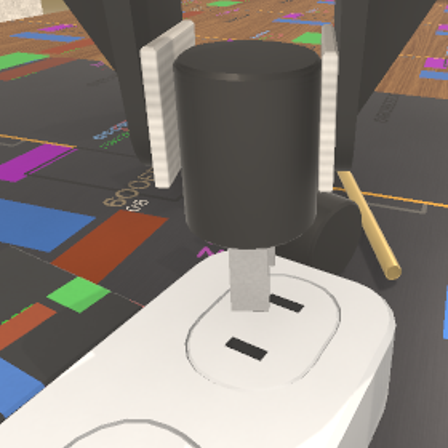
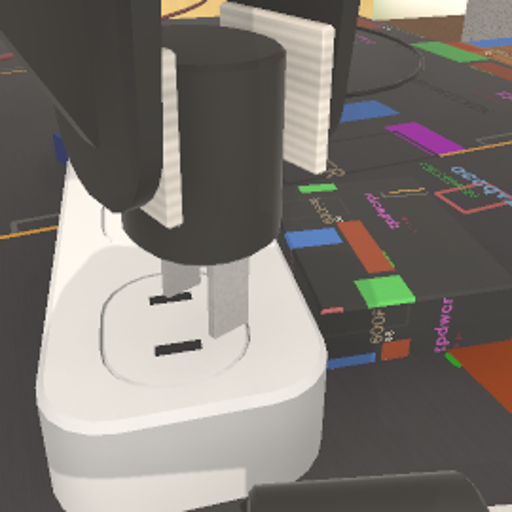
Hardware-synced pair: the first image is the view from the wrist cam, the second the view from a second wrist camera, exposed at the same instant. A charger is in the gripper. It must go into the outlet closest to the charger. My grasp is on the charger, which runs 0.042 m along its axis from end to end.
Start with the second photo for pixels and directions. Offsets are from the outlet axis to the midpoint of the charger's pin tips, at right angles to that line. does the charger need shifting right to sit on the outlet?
no

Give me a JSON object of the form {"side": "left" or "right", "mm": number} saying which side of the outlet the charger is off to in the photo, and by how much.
{"side": "right", "mm": 4.9}

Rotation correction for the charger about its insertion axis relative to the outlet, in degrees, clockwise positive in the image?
+27

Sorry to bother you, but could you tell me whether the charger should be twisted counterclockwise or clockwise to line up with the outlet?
Clockwise

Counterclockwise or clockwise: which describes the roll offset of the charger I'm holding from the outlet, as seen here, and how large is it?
Counterclockwise, 27°.

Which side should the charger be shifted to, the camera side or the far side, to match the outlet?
The far side, 2.9 mm.
